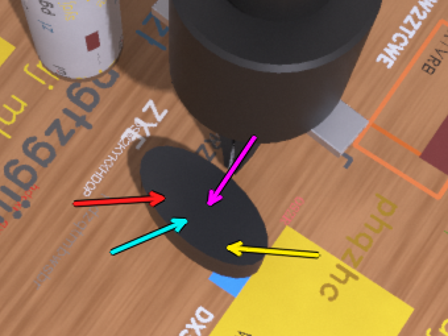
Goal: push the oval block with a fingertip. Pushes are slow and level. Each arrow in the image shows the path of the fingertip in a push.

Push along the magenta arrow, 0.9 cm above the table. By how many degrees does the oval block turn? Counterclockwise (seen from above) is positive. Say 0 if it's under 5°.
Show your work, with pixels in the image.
The push goes from (254, 137) to (210, 203).
In the image, it goes mostly down.
The center of mass is at (202, 212).
The push's line passes through the center of mass.
Pushing down, through the center of mass, slides it with almost no turn.
Answer: 0
